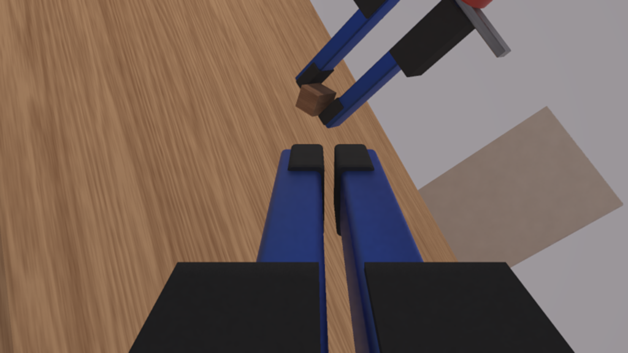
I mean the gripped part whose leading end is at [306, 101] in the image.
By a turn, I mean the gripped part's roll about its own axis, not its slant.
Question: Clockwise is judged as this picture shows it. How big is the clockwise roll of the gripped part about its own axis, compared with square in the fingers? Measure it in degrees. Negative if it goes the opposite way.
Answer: -27.2
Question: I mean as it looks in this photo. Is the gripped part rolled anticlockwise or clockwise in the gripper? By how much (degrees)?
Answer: 27.2 deg anticlockwise
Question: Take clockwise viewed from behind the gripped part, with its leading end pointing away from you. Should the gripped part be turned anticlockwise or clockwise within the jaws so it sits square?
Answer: anticlockwise
